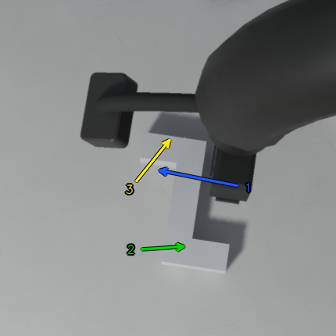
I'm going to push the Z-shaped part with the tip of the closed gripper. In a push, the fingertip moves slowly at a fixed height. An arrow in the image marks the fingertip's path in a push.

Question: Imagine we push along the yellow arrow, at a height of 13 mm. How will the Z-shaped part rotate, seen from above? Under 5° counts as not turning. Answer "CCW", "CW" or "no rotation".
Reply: CW
